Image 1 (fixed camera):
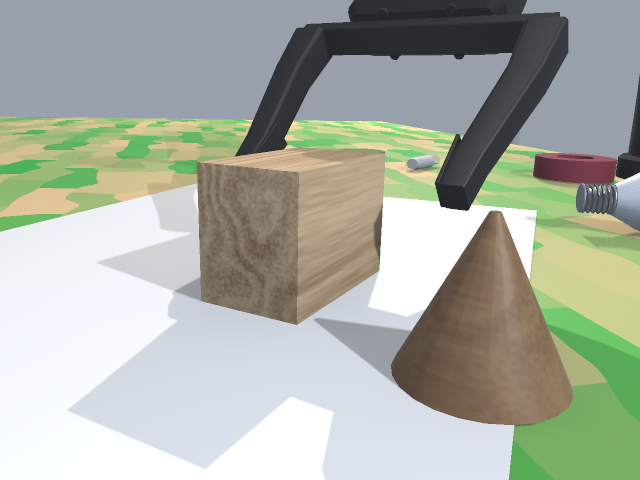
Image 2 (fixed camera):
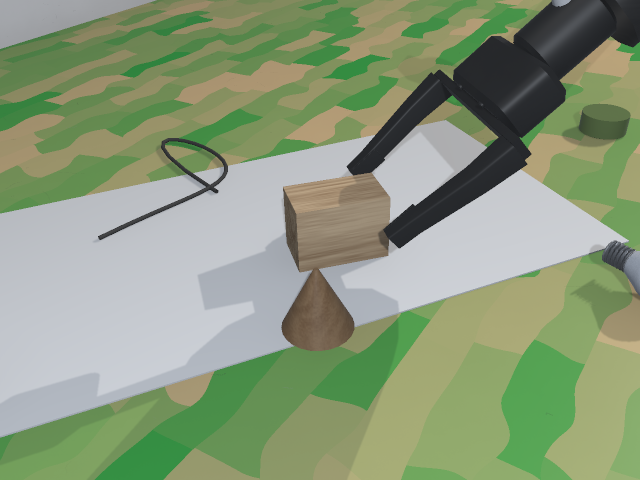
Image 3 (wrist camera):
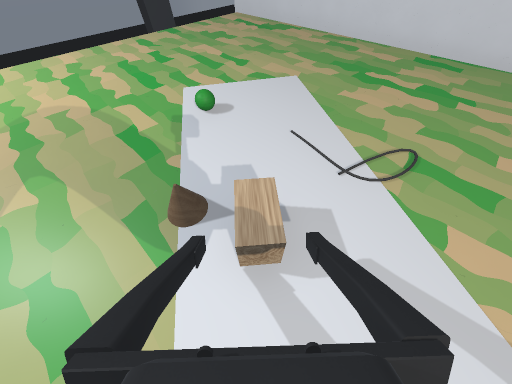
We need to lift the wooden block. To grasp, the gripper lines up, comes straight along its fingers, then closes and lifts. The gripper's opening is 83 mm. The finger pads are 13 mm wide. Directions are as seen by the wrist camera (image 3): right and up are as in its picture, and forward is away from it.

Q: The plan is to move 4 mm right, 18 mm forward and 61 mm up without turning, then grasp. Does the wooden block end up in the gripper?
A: No.

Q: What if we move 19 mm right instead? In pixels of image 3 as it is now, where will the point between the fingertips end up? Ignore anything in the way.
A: (279, 241)

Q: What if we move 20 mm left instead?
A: (232, 241)

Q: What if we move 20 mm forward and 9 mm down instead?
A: (255, 245)

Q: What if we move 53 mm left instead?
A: (191, 241)

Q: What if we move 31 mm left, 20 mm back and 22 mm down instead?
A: (212, 278)

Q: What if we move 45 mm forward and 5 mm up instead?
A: (255, 226)

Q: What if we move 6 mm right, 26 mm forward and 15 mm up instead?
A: (262, 218)
